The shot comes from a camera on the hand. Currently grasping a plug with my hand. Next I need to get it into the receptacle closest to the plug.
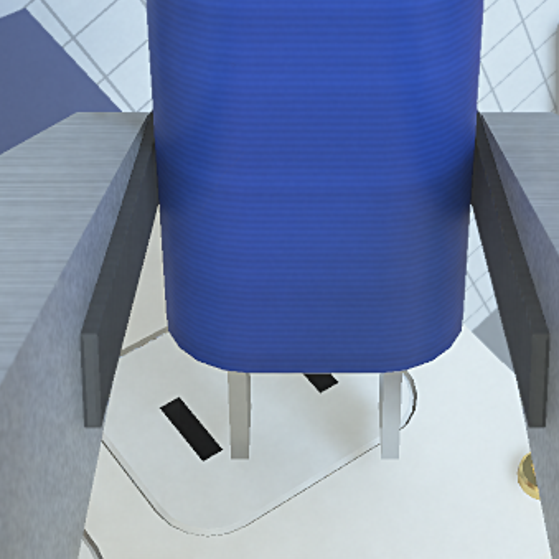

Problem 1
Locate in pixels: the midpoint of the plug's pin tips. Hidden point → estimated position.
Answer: (314, 435)
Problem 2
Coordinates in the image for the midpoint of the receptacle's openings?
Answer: (250, 395)
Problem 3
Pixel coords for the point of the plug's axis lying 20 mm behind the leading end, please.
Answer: (314, 252)
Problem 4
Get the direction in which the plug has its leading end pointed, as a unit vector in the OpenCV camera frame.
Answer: [0.00, 0.83, 0.55]
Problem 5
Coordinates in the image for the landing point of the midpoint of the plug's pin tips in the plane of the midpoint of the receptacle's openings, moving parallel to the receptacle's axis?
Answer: (313, 450)
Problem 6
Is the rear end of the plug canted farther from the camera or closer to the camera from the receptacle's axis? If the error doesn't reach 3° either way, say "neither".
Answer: Farther
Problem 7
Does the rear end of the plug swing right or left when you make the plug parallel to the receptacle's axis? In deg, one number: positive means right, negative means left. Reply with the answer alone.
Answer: 3
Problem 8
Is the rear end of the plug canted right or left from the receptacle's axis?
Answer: Left
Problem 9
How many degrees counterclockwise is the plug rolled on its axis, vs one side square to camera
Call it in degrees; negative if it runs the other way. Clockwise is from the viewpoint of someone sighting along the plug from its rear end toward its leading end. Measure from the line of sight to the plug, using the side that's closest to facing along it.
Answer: 0
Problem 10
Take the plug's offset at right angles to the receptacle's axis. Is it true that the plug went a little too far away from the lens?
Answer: No
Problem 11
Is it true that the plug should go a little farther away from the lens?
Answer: Yes
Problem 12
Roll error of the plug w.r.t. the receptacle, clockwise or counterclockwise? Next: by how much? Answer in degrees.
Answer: 37° clockwise
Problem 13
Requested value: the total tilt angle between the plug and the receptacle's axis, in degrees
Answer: 11
